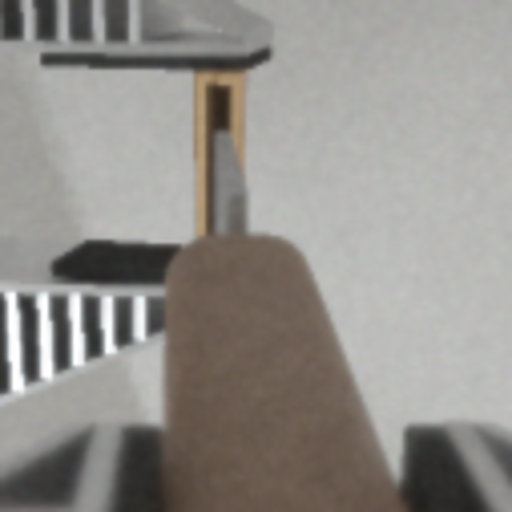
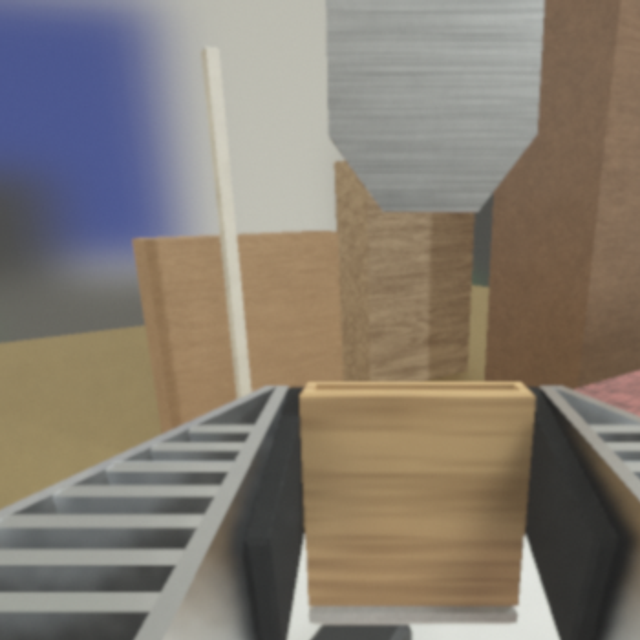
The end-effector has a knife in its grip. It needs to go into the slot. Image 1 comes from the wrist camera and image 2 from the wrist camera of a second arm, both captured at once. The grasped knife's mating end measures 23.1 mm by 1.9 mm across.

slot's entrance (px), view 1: [217, 177]
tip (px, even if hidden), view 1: [220, 217]
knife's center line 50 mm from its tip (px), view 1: [239, 329]
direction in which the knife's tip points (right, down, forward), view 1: [-0.02, -0.42, 0.91]
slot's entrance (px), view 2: [415, 387]
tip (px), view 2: [430, 211]
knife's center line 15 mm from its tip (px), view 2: [433, 66]
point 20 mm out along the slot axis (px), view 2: [419, 214]
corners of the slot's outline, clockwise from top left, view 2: [316, 383], [513, 383], [520, 390], [313, 390]
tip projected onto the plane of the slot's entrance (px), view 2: [426, 384]
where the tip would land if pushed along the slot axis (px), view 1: [226, 187]

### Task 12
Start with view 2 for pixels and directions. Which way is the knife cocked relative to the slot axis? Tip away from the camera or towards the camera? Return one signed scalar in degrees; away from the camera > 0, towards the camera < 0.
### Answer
-4

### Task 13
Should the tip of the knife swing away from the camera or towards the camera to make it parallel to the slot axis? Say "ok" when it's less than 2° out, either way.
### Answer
away

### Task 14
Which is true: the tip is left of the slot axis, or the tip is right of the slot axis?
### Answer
right

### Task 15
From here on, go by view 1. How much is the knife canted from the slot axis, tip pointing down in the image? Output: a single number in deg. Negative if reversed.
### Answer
0
